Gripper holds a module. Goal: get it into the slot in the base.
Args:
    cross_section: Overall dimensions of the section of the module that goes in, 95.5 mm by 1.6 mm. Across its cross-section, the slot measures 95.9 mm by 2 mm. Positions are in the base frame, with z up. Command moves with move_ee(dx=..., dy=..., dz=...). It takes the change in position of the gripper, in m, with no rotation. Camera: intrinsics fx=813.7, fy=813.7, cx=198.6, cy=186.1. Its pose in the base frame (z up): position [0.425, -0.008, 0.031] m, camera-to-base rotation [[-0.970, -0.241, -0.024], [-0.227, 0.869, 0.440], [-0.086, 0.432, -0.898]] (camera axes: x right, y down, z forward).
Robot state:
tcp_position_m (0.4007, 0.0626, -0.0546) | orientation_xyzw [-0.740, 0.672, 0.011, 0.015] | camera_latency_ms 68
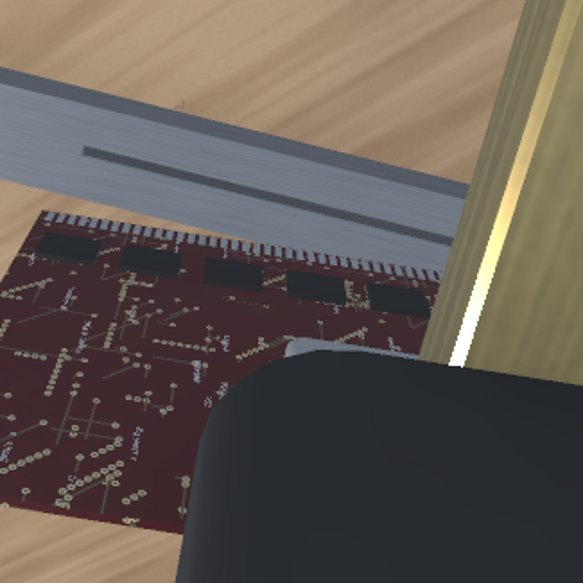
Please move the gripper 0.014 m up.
move_ee(dx=0.0000, dy=0.0000, dz=0.0140)
